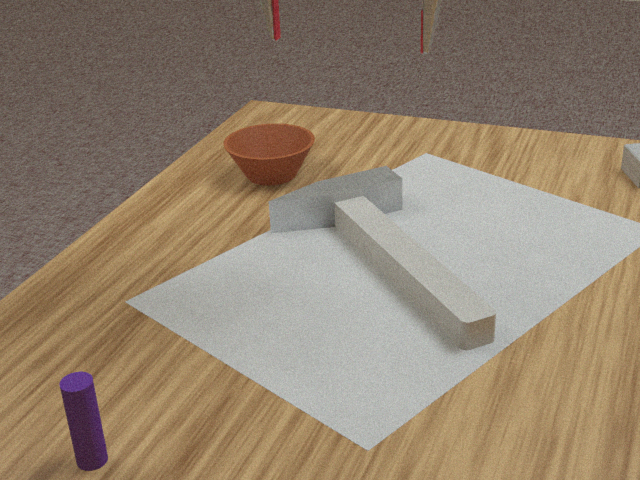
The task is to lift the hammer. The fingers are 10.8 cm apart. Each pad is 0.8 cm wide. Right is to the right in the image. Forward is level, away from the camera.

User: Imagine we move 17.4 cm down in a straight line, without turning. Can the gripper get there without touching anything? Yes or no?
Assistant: No
